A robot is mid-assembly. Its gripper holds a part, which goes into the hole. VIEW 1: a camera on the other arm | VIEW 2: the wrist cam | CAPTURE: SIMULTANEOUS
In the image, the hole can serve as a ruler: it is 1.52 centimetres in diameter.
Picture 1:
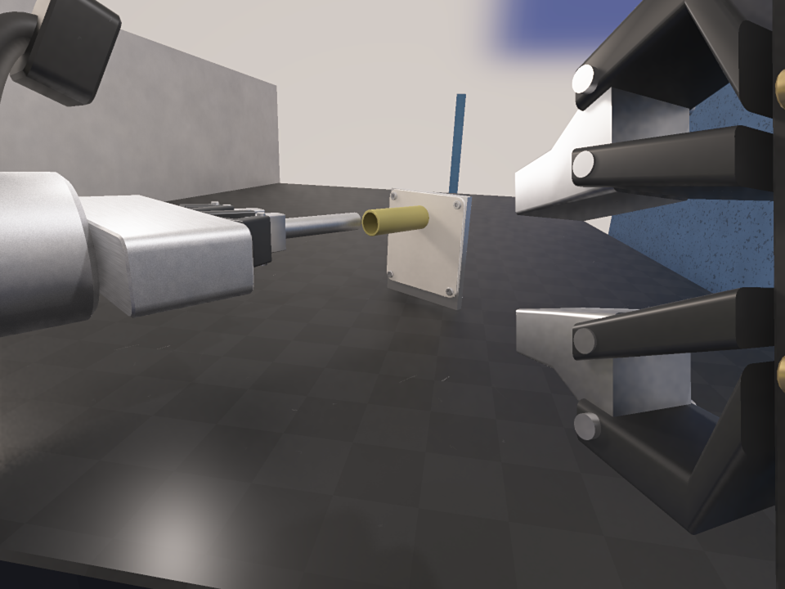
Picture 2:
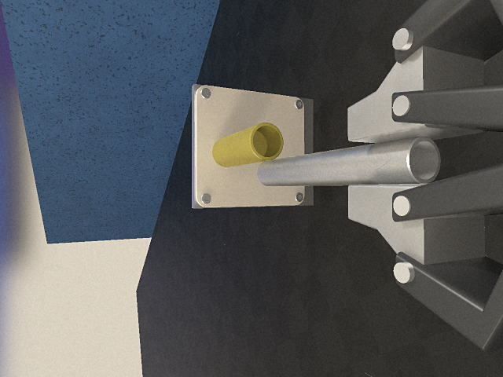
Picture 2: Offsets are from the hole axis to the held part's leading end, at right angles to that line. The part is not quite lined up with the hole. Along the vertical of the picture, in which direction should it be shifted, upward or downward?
Upward

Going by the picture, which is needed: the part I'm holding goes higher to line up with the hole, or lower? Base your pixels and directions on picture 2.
higher
